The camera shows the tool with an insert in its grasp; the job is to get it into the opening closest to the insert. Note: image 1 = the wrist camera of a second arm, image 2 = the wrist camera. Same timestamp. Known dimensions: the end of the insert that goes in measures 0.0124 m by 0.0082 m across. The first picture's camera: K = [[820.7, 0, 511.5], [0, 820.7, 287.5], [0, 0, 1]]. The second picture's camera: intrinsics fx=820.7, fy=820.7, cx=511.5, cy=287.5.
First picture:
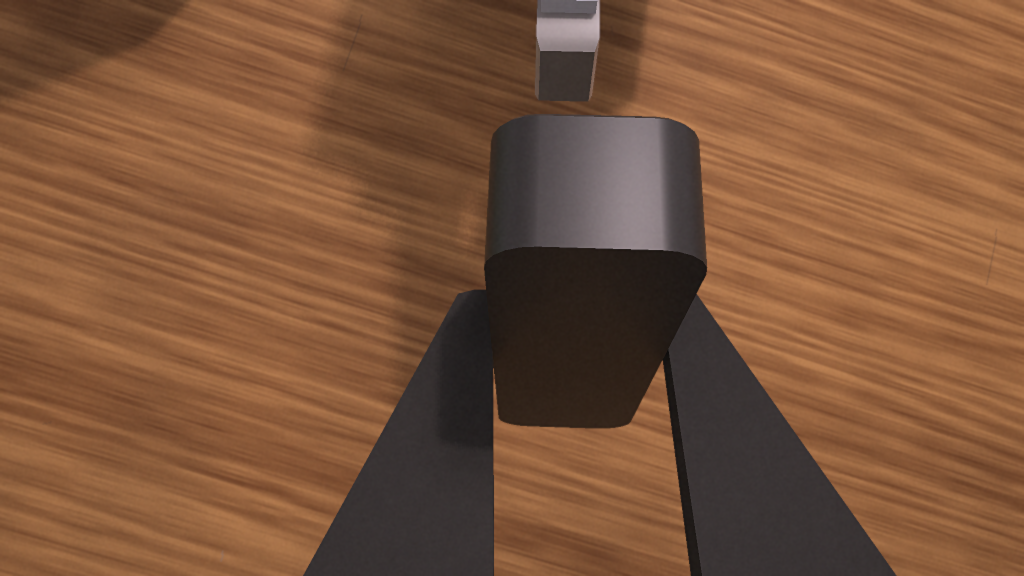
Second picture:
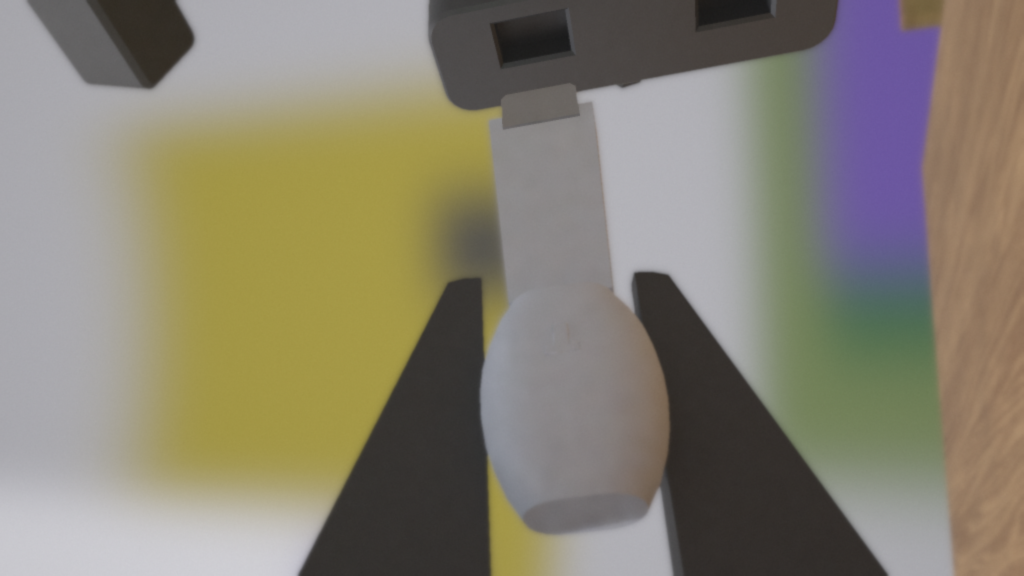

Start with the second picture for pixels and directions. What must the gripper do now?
It's lined up and straight, so push it straight in.
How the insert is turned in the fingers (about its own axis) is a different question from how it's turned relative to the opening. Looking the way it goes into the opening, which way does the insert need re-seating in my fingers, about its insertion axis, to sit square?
Clockwise
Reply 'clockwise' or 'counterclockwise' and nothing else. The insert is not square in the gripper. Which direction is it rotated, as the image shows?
counterclockwise
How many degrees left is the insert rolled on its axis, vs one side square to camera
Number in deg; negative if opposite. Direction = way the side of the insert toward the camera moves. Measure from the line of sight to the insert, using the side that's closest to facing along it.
4.4
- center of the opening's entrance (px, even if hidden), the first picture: [563, 199]
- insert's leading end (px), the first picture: [565, 77]
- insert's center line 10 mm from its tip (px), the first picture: [566, 18]
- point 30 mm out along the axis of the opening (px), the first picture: [565, 12]
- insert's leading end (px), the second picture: [541, 105]
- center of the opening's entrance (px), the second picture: [533, 39]
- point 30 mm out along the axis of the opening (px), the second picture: [545, 150]
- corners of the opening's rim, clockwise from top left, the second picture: [494, 25], [565, 11], [571, 52], [503, 65]
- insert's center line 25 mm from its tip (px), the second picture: [552, 212]
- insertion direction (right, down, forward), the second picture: [-0.05, -0.78, 0.63]
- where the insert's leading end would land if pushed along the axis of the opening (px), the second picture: [534, 39]
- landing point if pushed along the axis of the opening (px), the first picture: [563, 199]
